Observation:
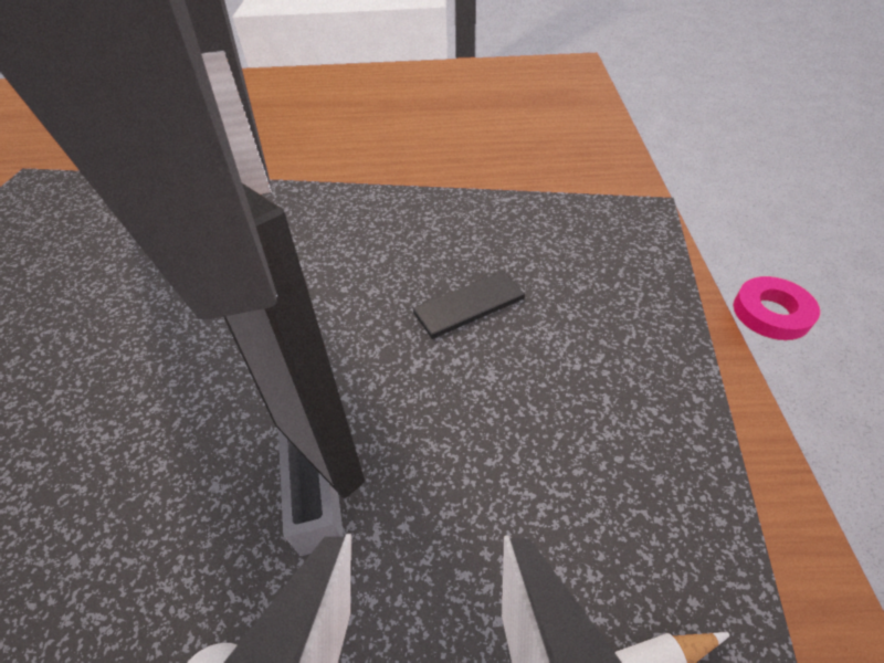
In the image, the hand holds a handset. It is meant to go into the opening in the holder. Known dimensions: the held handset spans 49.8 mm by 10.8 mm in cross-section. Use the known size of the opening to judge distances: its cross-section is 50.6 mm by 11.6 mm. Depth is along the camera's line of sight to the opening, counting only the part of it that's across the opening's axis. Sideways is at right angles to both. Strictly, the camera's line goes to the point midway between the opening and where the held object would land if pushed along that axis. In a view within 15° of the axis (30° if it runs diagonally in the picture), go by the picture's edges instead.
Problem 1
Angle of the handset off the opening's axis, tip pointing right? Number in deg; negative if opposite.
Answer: -2
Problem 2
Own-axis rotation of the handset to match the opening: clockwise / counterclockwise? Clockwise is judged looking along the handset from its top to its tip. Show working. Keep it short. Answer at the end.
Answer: Across its tip, its midline runs from [309, 459] to [326, 445]
Matched to the opening, that would run from [307, 454] to [328, 449]
So it's rolled about 31° counterclockwise
Final answer: clockwise
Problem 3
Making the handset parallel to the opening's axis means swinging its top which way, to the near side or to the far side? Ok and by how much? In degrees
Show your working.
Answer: If it were straight, the handset would be seen about 31° from end-on
It's seen about 36° from end-on
Its top leans 36 - 31 = 5° to the far side, so its tip points to the near side
Final answer: 5° to the near side
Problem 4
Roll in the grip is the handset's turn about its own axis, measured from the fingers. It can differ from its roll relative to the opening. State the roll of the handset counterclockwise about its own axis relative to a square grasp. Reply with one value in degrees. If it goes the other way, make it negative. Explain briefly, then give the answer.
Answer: Across its tip, its midline runs from [309, 459] to [326, 445]
Square in the fingers, that would run from [307, 454] to [328, 449]
So it's rolled about 31° counterclockwise
Final answer: 31
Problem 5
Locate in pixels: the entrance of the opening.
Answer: [303, 462]
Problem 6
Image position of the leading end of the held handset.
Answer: [318, 452]
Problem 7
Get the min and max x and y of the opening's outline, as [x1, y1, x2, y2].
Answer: [285, 408, 323, 525]
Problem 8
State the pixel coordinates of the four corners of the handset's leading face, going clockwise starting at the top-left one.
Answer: [277, 425], [294, 413], [363, 482], [345, 497]
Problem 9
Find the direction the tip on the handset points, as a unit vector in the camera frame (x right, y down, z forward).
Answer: [0.05, 0.71, 0.70]
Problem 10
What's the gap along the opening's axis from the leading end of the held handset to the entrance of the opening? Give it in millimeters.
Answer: 5.9 mm
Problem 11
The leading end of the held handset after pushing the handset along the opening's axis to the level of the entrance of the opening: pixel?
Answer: [321, 458]
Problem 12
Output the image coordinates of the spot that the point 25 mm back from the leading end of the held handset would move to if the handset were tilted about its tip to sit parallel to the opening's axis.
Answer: [303, 420]
